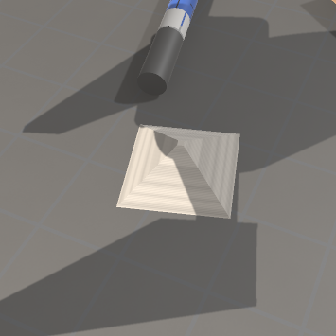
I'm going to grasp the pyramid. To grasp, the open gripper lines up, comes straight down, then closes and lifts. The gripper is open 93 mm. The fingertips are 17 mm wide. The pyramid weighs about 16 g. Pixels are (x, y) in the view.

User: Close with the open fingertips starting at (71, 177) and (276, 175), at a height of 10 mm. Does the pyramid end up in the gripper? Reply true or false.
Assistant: false
